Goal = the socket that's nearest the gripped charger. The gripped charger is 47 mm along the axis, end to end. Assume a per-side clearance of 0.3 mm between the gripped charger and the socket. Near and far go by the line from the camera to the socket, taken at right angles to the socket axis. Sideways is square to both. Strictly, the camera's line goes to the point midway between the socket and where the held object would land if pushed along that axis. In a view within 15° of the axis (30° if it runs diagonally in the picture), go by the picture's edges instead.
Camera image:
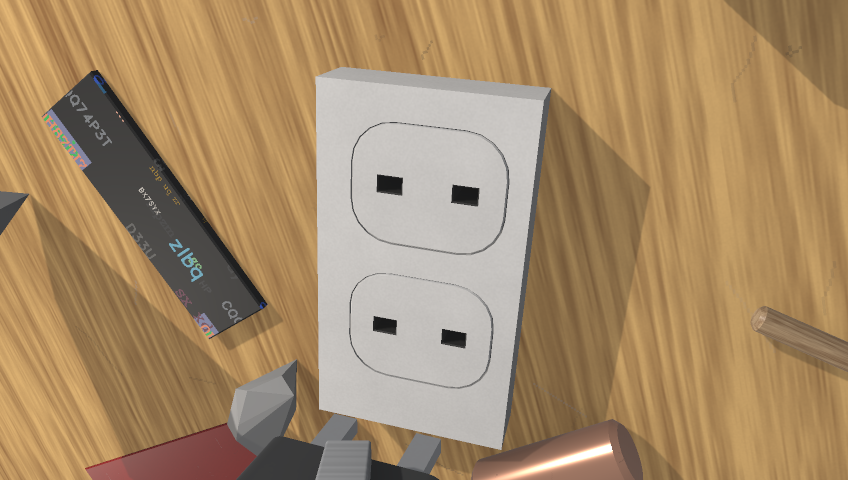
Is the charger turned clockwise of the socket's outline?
No.
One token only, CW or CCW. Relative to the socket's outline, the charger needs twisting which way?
CW
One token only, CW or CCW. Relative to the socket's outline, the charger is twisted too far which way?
CCW
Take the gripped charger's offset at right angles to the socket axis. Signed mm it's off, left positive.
-5.1 mm
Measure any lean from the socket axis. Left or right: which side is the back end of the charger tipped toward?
Left
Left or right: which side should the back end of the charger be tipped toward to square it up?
Right
